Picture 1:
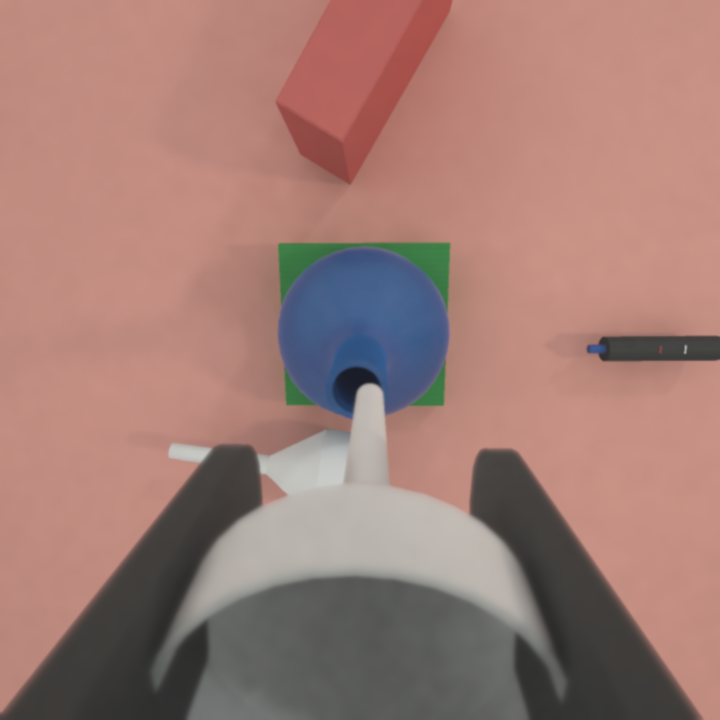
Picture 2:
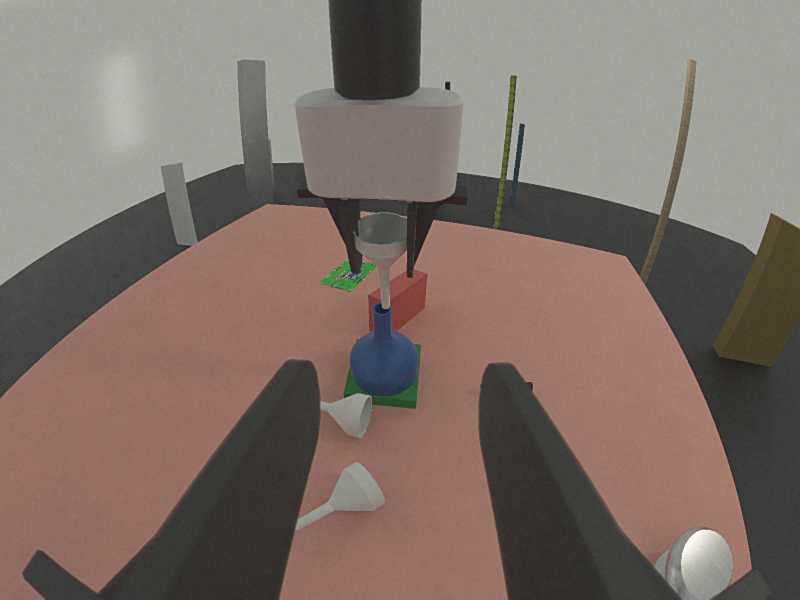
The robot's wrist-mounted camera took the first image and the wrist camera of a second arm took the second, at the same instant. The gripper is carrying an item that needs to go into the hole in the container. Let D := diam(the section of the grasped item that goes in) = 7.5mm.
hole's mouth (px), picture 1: [356, 390]
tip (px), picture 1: [369, 396]
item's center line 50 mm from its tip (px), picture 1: [363, 555]
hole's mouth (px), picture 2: [381, 308]
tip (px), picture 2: [385, 306]
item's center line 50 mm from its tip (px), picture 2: [383, 254]
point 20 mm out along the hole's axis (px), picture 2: [381, 288]
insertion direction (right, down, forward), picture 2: [-0.01, 0.74, 0.67]
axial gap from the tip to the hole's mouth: 3 mm
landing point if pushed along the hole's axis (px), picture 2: [385, 309]
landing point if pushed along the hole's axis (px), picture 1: [370, 391]
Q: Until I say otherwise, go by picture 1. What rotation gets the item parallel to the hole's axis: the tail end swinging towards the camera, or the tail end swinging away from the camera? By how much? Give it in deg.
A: towards, 4°
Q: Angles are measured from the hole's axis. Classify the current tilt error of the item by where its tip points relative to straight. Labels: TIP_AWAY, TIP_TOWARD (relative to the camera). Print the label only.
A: TIP_TOWARD
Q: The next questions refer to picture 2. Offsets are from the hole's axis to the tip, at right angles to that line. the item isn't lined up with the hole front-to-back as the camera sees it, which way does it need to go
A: back, away from the camera
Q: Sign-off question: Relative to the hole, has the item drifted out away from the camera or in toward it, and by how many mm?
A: In toward the camera, 1 mm
